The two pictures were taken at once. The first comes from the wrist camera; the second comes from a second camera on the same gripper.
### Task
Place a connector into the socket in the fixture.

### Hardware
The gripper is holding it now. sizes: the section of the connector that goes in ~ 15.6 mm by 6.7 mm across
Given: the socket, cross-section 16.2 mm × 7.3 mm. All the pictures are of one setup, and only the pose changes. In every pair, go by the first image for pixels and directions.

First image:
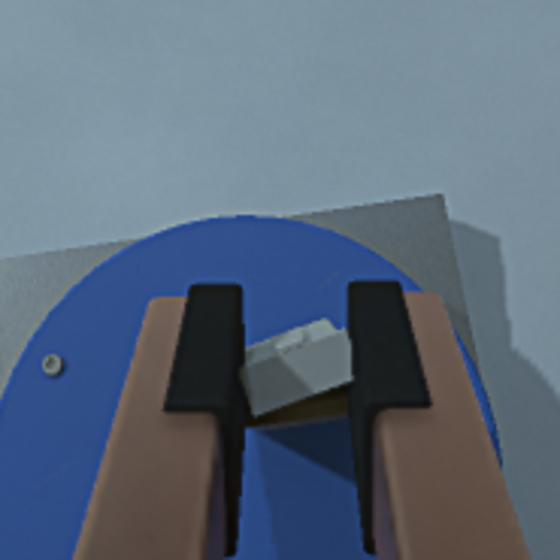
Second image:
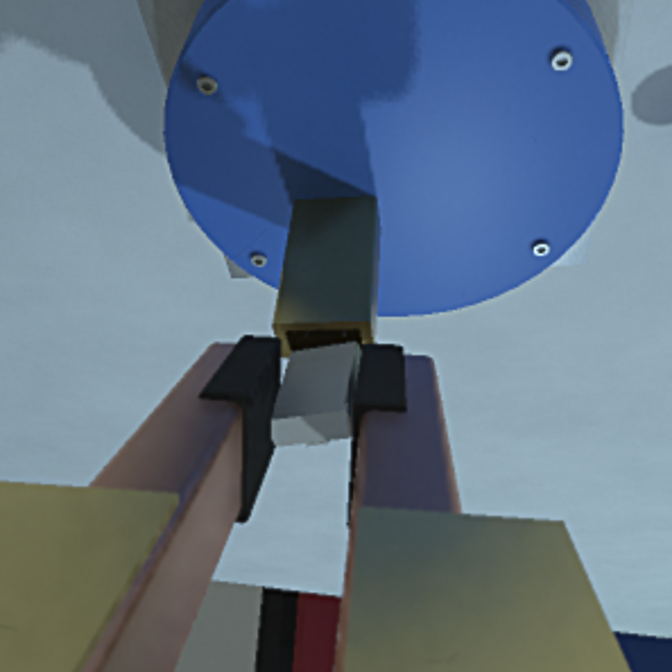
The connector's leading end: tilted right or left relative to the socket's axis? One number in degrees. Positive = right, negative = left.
-5

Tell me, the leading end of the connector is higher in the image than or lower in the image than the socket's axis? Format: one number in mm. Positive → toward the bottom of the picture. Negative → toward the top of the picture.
-4.9

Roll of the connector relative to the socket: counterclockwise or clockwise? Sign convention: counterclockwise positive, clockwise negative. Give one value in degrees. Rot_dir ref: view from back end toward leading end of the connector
11

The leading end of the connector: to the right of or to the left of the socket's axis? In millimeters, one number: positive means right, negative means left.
-0.9

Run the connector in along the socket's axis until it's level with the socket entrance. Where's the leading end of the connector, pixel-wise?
(291,352)

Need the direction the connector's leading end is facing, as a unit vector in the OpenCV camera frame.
[-0.05, 0.13, 0.99]

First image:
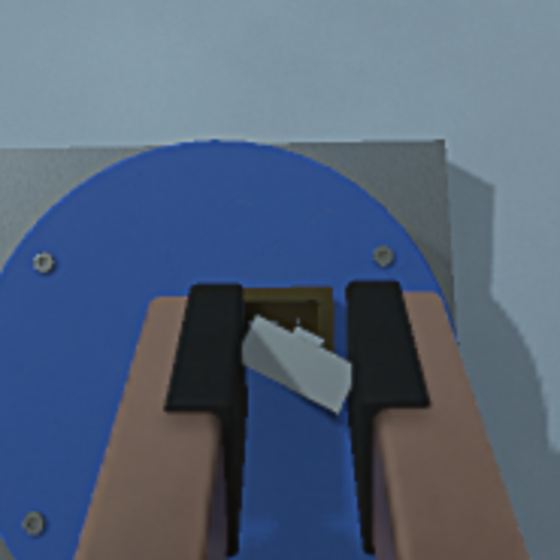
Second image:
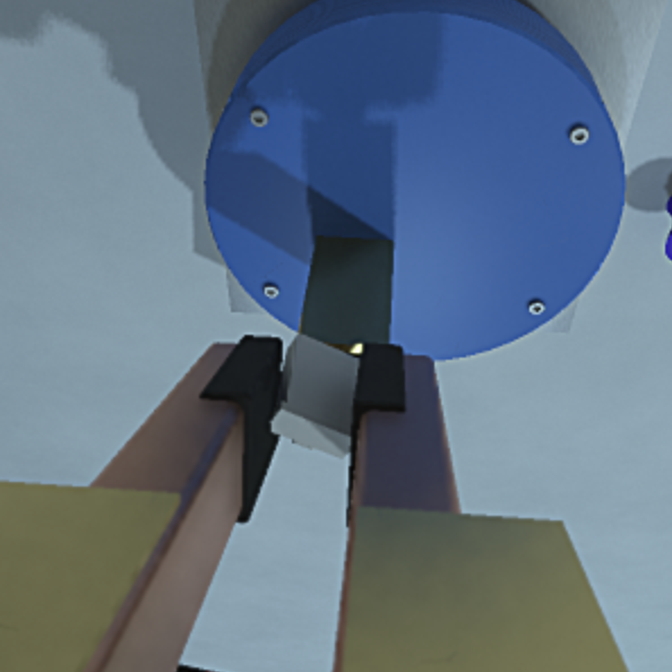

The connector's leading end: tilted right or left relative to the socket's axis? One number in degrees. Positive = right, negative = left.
0

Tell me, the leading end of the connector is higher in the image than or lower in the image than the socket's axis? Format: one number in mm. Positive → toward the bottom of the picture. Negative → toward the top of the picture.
5.8

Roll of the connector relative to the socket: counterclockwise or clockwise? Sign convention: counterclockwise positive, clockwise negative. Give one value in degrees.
-27

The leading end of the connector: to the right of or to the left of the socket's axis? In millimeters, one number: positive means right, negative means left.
3.9

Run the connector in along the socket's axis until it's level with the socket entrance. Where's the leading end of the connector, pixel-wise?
(296,356)

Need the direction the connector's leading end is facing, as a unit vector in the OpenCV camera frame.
[0.01, 0.24, 0.97]

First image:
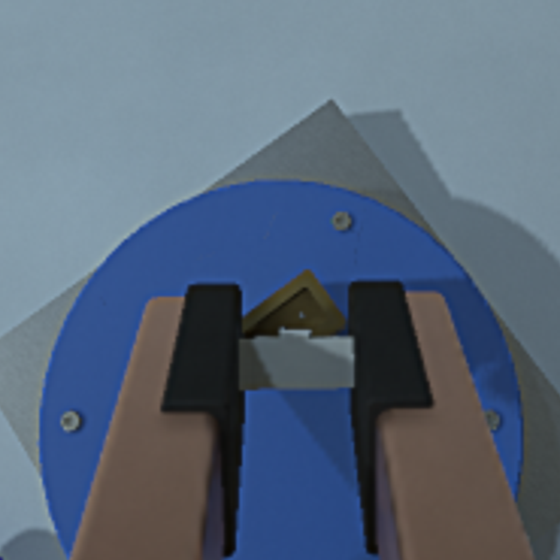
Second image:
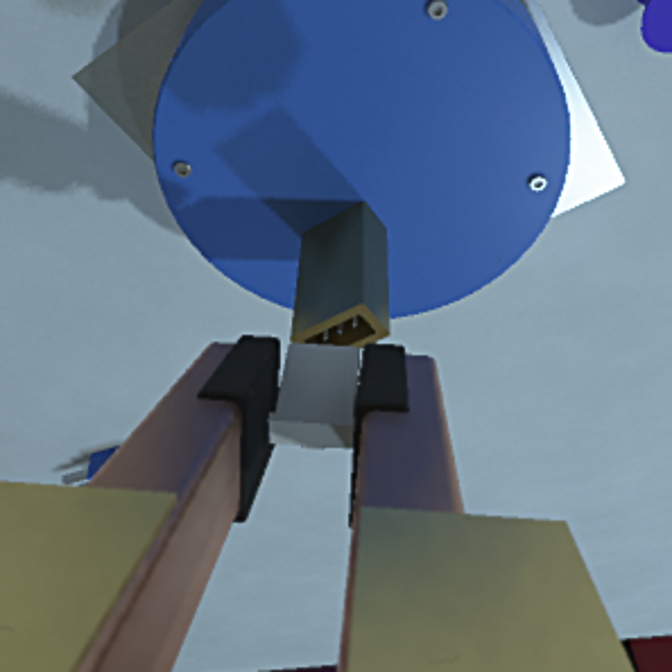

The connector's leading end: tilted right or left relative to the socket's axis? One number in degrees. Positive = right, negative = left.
-3

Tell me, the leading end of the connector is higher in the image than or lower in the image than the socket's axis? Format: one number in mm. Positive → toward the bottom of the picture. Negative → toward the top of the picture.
5.0

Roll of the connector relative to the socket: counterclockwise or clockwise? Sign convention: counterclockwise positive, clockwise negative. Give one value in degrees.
-35

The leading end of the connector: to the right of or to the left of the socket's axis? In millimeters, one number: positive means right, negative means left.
3.2

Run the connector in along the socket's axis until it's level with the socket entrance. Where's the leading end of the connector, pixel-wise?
(299,357)

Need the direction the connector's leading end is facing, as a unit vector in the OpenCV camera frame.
[0.01, 0.24, 0.97]

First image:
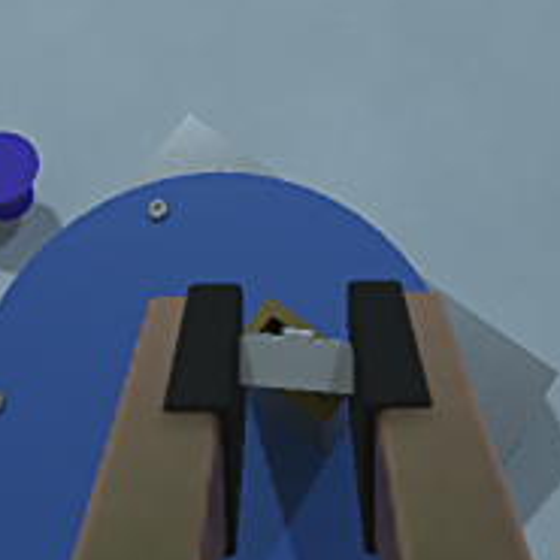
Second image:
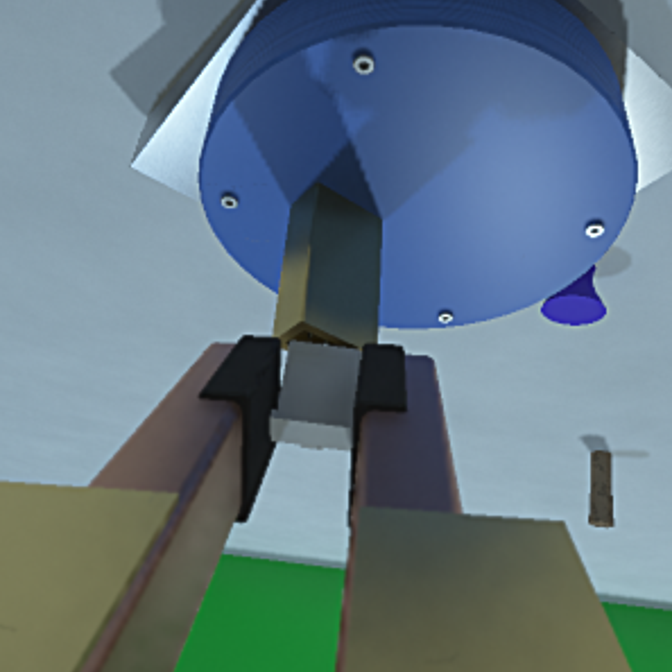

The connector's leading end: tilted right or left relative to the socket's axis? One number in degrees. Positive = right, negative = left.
-1

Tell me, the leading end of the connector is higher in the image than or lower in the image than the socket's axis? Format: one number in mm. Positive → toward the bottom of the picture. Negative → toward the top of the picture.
-0.1

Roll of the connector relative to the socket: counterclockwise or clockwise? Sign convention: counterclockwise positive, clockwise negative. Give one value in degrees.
32

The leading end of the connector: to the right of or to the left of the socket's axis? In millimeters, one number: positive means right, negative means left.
0.0

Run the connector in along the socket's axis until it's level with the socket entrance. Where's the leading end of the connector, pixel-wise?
(296,359)

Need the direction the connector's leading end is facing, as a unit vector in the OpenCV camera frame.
[0.01, 0.24, 0.97]
